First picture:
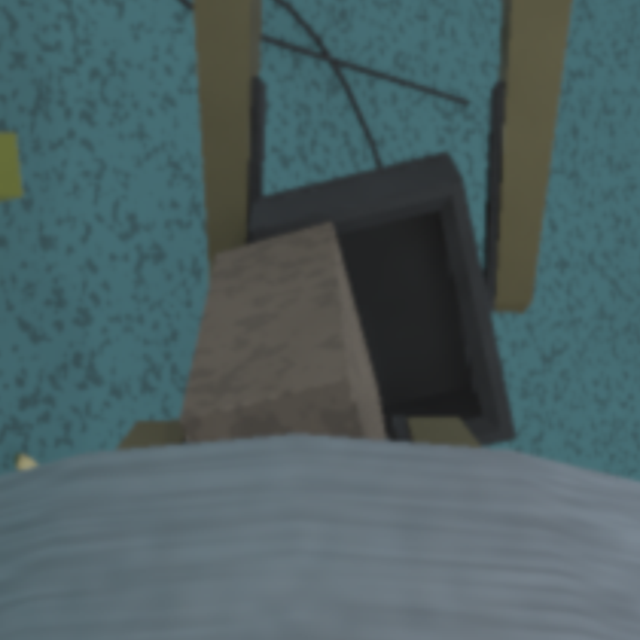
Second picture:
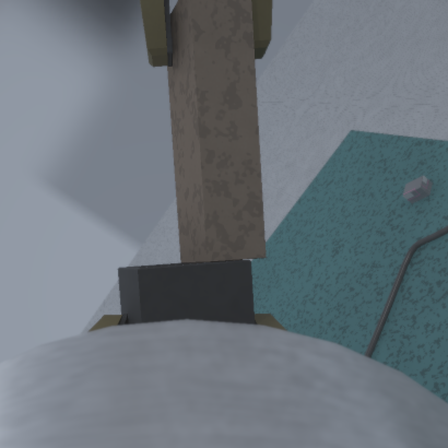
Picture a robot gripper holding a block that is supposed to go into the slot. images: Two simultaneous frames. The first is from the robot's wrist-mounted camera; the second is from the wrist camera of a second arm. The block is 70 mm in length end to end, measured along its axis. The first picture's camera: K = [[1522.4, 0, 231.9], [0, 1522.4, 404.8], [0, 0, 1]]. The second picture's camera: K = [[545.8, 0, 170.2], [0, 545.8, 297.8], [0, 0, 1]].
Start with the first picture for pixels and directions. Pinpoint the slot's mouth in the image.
x=385, y=337
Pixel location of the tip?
x=298, y=323
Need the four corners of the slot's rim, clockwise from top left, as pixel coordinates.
x=283, y=250, x=440, y=212, x=484, y=421, x=333, y=454
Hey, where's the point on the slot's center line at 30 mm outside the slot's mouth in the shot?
x=399, y=405
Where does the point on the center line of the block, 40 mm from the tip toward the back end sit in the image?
x=298, y=416
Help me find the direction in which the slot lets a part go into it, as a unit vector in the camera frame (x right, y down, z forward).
[0.04, -0.32, 0.95]
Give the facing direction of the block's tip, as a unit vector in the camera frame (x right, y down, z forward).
[0.04, -0.32, 0.95]
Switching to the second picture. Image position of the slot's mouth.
x=177, y=263
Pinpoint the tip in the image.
x=220, y=260
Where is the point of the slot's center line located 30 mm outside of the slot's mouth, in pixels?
x=170, y=158
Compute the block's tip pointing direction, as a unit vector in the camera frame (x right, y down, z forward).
[0.07, 0.99, 0.08]
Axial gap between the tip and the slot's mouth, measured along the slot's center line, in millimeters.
0.1 mm
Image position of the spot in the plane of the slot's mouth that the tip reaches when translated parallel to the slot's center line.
x=220, y=261
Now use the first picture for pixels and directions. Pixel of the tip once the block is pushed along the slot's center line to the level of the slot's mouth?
x=298, y=323
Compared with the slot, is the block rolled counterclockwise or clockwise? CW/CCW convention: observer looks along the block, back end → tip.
counterclockwise
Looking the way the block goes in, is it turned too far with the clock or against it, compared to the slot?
Against it
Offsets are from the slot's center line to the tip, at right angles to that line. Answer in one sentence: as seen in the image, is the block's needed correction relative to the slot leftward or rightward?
Its needed correction is rightward.
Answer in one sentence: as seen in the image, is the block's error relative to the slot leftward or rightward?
Its error is leftward.
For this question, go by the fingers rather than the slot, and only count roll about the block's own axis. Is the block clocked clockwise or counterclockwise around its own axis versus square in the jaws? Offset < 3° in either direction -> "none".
counterclockwise
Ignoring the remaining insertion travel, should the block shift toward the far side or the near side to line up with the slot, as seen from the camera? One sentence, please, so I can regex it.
It should shift toward the far side.
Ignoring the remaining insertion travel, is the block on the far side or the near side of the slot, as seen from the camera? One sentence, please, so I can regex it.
It is on the near side.
